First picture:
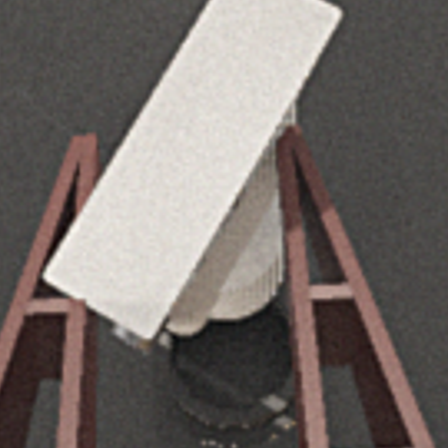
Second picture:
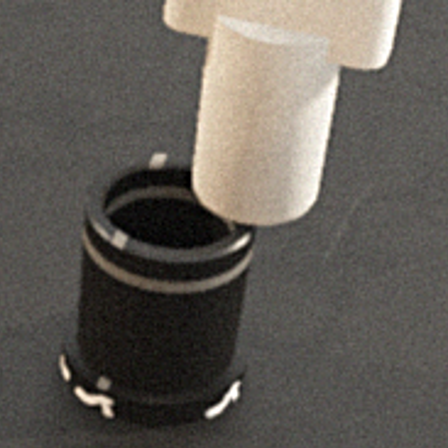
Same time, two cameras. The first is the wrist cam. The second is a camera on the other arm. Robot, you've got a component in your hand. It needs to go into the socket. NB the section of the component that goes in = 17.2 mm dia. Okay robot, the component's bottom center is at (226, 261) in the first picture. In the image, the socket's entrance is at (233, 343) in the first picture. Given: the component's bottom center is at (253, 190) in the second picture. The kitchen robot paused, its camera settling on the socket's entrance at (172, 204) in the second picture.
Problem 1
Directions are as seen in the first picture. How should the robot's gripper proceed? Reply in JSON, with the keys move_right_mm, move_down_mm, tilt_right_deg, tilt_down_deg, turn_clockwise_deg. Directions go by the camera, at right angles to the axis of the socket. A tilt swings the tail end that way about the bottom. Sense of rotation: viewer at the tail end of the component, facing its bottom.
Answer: {"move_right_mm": 0.8, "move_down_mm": 12.0, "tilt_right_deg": 2, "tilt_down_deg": 0, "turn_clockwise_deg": 0}
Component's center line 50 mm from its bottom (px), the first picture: (205, 180)
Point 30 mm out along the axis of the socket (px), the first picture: (232, 313)
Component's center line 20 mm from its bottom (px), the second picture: (274, 51)
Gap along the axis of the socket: 0.5 mm
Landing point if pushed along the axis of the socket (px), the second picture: (253, 193)
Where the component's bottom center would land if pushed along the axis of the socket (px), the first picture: (226, 262)

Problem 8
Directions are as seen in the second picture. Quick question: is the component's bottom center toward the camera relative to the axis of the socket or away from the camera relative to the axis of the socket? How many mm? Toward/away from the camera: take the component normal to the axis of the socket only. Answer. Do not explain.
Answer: Away, 5.2 mm
